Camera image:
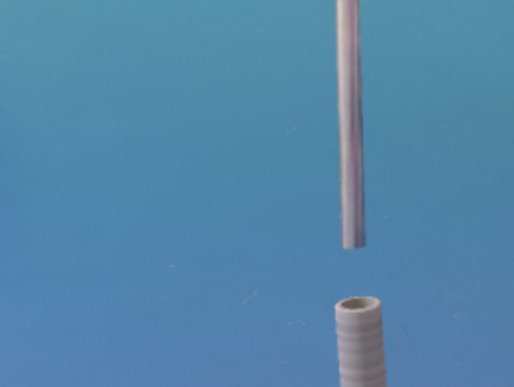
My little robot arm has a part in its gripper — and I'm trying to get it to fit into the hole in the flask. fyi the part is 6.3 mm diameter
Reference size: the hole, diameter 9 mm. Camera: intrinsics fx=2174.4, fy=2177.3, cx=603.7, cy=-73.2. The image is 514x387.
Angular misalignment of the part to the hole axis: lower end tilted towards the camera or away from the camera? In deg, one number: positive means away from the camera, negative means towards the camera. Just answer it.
-2
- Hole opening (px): (357,303)
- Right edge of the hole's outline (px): (375,301)
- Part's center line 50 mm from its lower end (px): (348,55)
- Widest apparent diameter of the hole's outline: 35 px
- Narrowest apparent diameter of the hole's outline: 11 px
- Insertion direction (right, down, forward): [0.05, 0.99, 0.15]
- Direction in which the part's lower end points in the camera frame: [0.01, 0.99, 0.10]
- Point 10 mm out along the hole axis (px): (355,266)
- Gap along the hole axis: 14.8 mm
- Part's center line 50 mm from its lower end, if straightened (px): (339,57)
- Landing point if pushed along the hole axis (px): (357,300)
